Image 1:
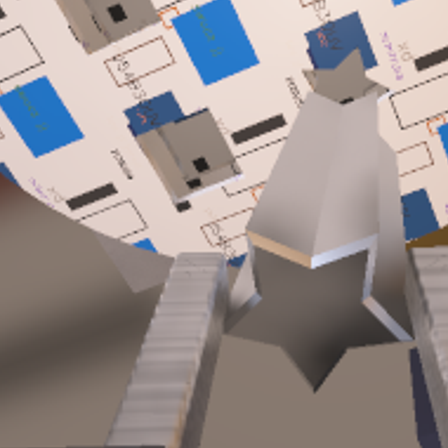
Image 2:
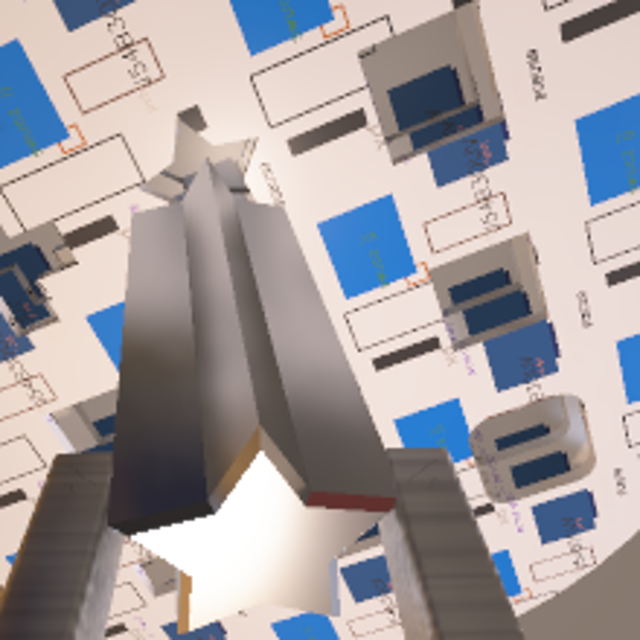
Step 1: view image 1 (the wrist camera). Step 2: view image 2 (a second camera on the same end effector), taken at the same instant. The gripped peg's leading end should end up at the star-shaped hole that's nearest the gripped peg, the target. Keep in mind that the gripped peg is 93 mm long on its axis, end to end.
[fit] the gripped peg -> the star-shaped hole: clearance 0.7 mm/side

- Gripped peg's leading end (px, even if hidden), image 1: (343, 134)
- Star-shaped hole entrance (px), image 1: (344, 95)
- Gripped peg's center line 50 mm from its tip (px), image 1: (331, 202)
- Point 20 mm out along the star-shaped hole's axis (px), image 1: (346, 112)
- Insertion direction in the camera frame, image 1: [-0.01, -0.43, 0.90]
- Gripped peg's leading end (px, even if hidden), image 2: (209, 231)
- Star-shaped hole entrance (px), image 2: (205, 182)
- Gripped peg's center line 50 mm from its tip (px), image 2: (228, 351)
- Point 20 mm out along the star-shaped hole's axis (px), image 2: (203, 206)
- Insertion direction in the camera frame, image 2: [-0.04, -0.49, 0.87]
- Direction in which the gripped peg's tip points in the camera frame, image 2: [-0.12, -0.52, 0.84]
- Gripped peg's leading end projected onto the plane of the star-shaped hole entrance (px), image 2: (212, 180)
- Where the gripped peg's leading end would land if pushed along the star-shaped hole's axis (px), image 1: (340, 97)
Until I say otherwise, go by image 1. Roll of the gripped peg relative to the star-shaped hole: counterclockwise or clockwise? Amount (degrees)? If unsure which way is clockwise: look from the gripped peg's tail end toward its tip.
Clockwise, 22°
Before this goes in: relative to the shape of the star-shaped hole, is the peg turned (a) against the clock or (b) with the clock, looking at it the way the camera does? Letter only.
b
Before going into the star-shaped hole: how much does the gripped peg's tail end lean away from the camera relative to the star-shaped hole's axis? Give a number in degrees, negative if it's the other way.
-3
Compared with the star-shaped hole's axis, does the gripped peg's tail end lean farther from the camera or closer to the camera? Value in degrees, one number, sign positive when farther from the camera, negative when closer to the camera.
-3
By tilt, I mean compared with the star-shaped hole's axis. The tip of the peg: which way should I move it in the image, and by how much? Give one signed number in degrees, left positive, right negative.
4°
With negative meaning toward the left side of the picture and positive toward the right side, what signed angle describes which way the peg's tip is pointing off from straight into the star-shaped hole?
+4°
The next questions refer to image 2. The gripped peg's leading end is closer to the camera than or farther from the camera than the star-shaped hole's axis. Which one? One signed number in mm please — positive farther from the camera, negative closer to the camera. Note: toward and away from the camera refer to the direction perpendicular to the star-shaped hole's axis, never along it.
-0.9
